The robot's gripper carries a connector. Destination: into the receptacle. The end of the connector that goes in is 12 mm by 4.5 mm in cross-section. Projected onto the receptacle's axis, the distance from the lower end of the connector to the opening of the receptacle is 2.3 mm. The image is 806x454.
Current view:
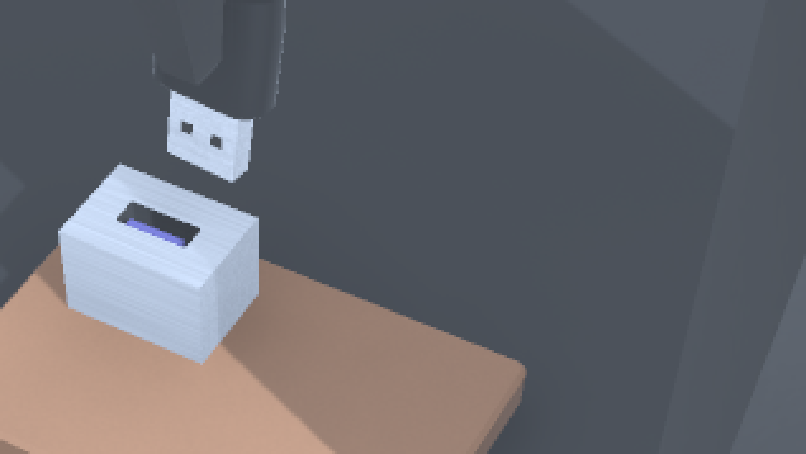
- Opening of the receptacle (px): [158, 224]
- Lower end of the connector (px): [207, 161]
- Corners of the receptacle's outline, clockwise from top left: [131, 200], [201, 228], [185, 248], [114, 220]
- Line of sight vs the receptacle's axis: 47.7 deg
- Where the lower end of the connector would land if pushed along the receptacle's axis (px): [207, 173]
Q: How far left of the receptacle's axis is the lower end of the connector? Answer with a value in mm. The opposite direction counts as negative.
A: -7.7
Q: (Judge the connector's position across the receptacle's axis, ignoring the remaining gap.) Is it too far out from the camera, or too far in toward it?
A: Too far out from the camera, 10.5 mm.
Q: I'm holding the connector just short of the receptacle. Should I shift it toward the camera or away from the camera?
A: I should shift it toward the camera.
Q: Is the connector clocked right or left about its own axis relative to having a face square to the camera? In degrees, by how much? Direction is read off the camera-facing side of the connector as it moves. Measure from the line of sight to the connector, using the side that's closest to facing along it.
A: 31.5 deg left
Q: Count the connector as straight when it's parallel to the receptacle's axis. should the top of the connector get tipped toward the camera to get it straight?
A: yes
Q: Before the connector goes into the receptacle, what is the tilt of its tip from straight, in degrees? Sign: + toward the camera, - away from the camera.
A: +5.3°
